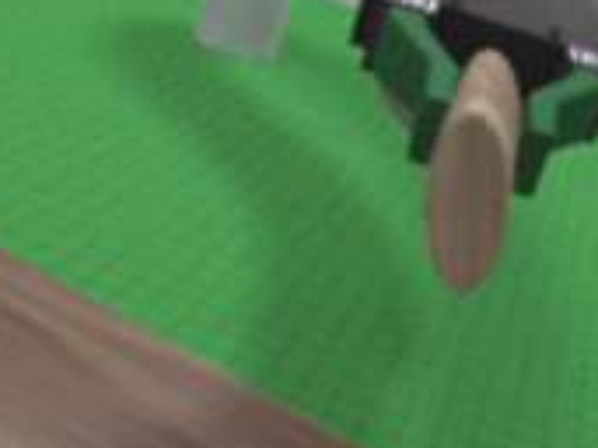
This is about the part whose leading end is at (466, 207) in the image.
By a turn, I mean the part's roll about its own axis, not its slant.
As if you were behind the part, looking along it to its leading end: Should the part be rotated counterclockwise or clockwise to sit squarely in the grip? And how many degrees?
14° counterclockwise

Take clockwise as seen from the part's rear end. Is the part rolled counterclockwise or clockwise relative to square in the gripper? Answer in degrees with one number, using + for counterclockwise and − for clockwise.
-14

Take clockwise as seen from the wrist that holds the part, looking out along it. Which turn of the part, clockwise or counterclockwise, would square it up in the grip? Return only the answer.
counterclockwise

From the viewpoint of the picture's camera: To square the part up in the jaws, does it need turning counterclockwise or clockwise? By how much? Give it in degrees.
14° clockwise

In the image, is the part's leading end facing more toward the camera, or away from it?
toward
